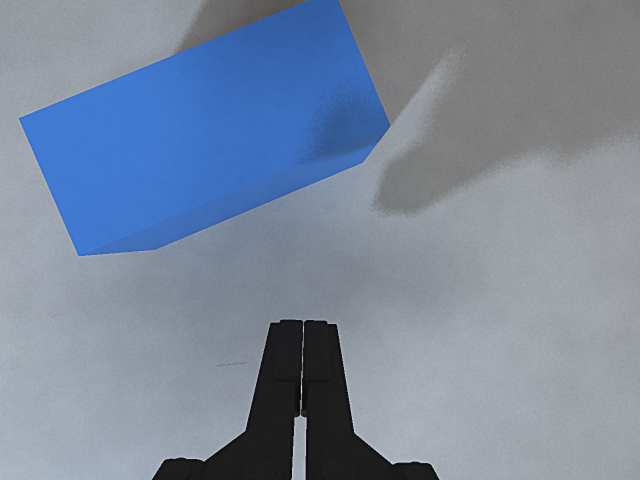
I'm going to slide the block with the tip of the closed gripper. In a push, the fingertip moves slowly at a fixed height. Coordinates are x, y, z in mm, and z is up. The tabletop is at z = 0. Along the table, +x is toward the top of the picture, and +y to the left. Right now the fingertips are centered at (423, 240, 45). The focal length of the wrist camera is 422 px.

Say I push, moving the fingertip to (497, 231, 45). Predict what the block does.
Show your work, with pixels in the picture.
The push goes from (303, 338) to (336, 79).
In the picture, it goes mostly up.
The center of mass is at (227, 145). Projected to the push's height, it's at (215, 131).
The push's line passes right of the center of mass.
Pushing up, right of the center of mass, turns it counterclockwise.
Answer: It slides, and turns counterclockwise by about 30° (seen from above).
